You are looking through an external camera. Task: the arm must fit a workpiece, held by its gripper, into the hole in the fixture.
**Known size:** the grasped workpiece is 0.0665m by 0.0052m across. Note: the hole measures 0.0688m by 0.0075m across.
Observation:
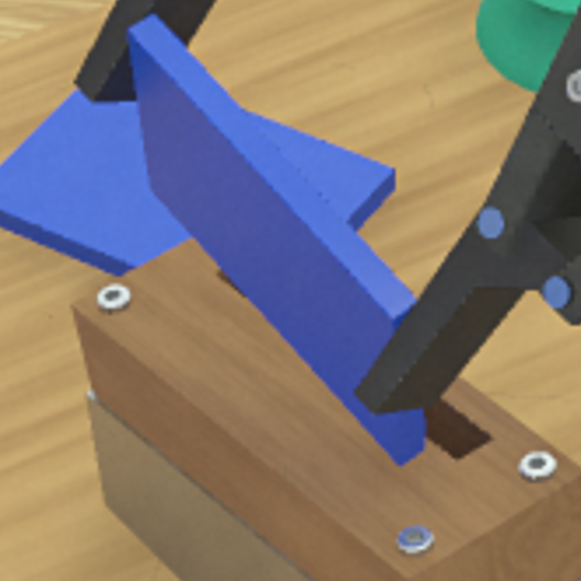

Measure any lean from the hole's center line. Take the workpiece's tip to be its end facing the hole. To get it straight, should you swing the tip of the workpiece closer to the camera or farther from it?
closer
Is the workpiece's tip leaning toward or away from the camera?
It's leaning away from the camera.
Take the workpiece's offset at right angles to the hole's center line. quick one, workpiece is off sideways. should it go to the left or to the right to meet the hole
to the right
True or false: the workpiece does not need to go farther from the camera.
False
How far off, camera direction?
5 mm too close to the camera.
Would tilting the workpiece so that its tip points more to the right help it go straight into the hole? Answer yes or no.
yes
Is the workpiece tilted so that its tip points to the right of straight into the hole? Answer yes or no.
no
